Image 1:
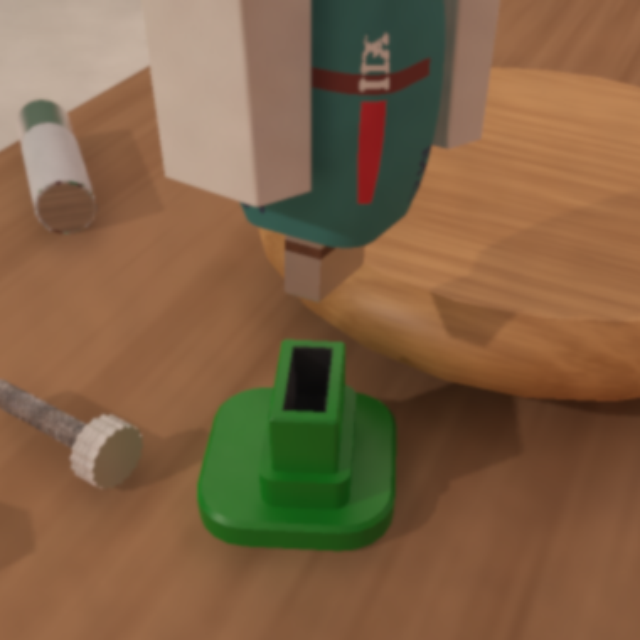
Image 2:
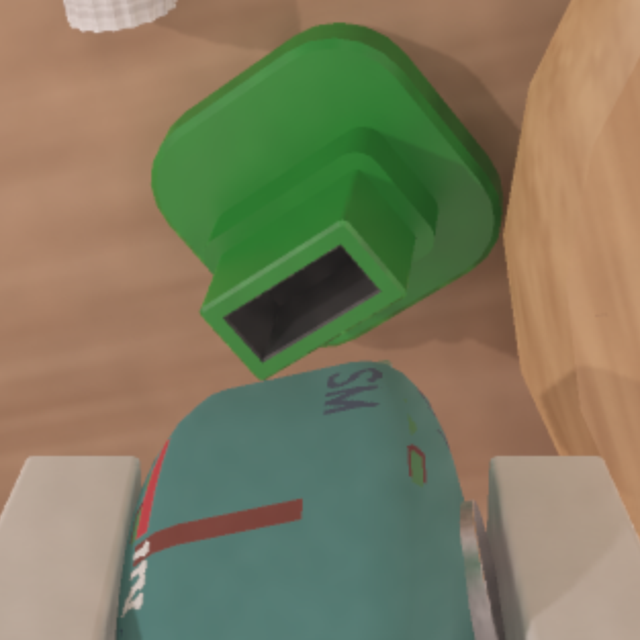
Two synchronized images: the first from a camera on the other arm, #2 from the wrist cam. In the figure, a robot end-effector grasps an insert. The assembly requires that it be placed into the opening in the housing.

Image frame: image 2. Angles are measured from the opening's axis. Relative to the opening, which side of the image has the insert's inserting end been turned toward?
Left

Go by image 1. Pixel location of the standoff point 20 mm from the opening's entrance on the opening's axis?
(306, 271)

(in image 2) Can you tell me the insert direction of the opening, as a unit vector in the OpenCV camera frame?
[0.15, -0.41, 0.90]

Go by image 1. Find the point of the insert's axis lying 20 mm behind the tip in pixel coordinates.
(332, 145)

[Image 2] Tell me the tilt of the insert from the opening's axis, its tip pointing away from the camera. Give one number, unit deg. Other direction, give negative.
4

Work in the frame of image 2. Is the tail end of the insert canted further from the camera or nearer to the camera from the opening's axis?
Nearer

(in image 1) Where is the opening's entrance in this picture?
(308, 377)

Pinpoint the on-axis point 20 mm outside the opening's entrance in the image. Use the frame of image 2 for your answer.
(266, 424)

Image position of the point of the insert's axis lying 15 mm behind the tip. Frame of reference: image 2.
(316, 501)

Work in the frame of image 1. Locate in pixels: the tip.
(325, 279)

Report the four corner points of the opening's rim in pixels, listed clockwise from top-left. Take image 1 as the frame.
(294, 346), (331, 348), (324, 411), (284, 409)

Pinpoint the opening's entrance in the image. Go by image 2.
(300, 304)

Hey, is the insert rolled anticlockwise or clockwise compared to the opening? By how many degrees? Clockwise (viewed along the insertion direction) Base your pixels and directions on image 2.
24 deg clockwise

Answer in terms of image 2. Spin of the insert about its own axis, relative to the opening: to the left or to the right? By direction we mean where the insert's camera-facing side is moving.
Right

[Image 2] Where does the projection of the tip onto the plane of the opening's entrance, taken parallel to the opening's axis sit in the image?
(343, 304)

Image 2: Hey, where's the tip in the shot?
(320, 399)

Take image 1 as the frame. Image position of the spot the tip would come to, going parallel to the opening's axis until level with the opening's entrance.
(325, 363)

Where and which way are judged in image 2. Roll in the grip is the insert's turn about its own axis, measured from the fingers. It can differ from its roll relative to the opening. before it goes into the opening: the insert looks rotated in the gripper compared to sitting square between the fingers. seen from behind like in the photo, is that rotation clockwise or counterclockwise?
counterclockwise

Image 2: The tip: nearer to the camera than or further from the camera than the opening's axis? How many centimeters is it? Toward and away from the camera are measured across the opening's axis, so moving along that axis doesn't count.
0.14 cm nearer

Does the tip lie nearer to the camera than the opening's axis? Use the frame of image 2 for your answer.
Yes
